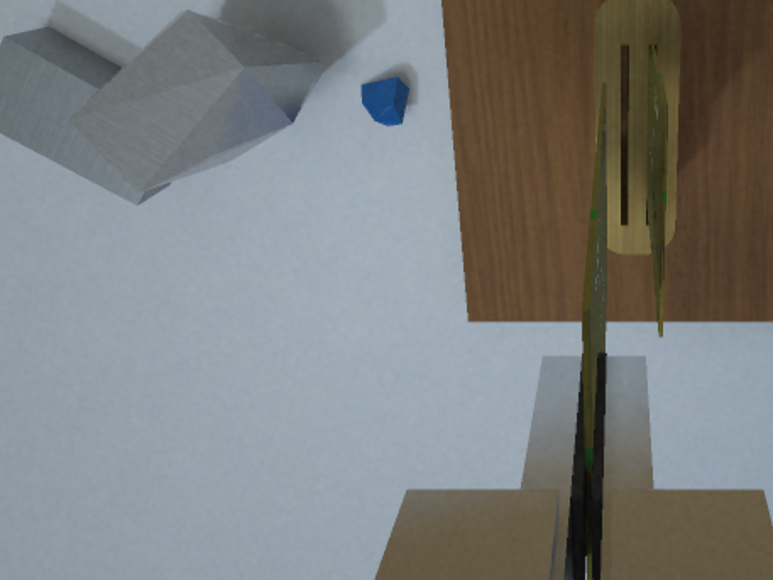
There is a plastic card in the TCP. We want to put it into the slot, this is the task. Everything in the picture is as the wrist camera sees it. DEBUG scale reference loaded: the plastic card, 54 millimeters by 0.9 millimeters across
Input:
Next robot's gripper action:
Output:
Shift the plastic card 5 mm right and 2 mm to the near side. Then push it straight in.
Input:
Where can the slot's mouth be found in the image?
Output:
[624, 139]
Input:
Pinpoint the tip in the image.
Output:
[605, 187]
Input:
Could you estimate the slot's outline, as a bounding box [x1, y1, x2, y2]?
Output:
[620, 44, 629, 225]
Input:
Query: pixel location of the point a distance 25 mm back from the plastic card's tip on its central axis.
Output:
[602, 239]
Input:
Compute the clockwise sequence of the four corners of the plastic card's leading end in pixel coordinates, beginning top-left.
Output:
[602, 87], [606, 87], [607, 277], [603, 277]
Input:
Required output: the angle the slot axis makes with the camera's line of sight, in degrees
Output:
21.2
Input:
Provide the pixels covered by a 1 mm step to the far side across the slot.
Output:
3.3
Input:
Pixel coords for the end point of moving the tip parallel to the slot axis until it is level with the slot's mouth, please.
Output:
[607, 145]
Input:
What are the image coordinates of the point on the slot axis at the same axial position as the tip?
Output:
[625, 180]
